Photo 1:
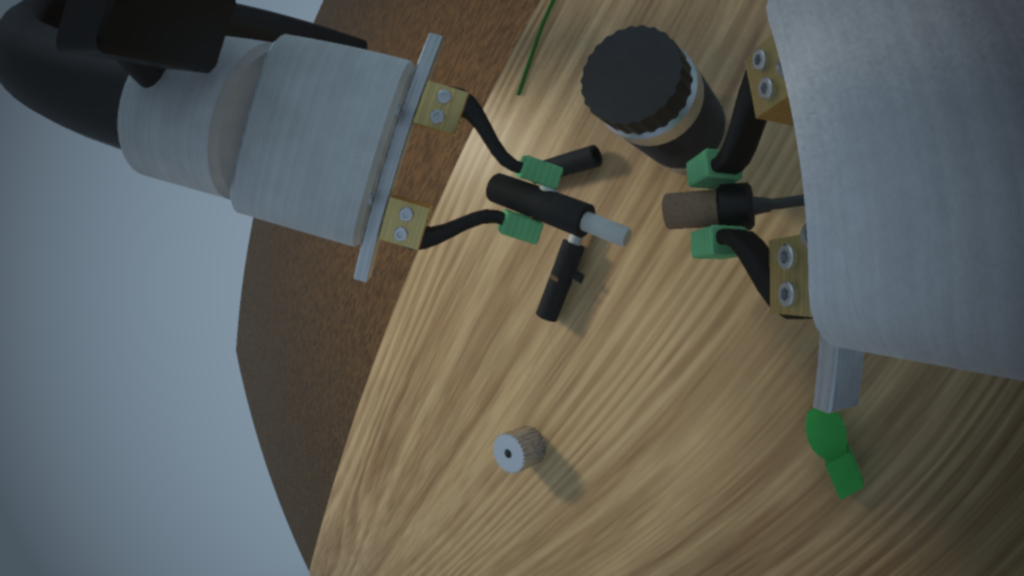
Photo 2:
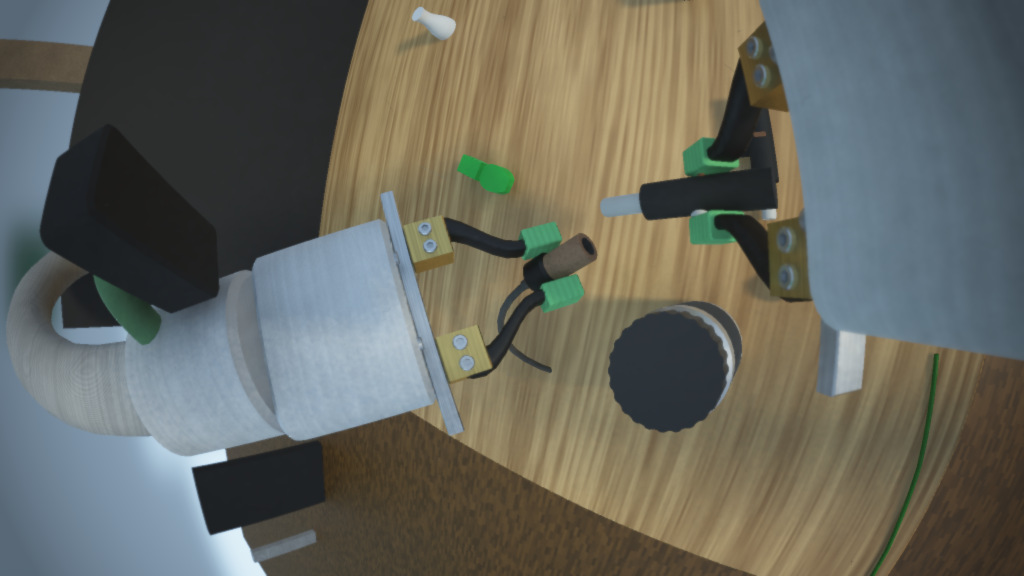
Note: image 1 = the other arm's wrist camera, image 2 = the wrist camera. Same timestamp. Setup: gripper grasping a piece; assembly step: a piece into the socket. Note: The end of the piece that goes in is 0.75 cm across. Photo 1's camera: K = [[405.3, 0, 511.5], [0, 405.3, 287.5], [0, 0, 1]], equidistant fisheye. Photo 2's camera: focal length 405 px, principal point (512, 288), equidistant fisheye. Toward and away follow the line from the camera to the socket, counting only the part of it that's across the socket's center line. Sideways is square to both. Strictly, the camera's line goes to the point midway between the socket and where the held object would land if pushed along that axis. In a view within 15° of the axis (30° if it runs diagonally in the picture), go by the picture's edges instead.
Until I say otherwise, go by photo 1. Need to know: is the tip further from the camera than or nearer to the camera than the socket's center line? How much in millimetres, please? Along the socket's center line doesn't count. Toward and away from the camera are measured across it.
Nearer, 4 mm
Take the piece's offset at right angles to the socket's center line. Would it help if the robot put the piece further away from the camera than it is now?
Yes
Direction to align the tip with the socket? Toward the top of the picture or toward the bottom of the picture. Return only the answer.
Up
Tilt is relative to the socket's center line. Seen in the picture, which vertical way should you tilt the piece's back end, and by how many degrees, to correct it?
Down, 24°
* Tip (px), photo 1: (627, 237)
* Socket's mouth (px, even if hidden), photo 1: (666, 211)
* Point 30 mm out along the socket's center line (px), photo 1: (591, 218)
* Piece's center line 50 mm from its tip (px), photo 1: (521, 196)
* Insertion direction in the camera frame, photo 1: [0.78, 0.00, -0.62]
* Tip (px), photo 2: (604, 207)
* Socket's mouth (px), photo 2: (588, 246)
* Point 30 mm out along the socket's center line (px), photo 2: (650, 208)
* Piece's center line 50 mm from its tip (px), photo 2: (733, 191)
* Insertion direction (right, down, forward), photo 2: [-0.68, 0.42, 0.61]
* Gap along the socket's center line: 14 mm
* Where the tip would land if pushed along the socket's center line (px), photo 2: (576, 226)
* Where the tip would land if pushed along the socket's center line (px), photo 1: (665, 235)
